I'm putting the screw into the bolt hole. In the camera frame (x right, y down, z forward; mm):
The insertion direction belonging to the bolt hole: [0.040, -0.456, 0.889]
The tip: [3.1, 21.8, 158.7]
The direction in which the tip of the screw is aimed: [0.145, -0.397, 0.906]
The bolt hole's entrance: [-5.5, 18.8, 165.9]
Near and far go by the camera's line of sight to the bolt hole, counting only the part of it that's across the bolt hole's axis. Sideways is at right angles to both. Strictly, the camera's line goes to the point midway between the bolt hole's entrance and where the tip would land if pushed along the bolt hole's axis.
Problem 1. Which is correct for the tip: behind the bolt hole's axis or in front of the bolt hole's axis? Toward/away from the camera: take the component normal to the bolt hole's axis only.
In front

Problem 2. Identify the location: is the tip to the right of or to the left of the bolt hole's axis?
Right

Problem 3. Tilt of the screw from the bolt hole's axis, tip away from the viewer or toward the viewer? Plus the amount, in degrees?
Away, 3°

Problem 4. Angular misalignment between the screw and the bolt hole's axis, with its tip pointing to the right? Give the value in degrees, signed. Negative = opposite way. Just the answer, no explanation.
6
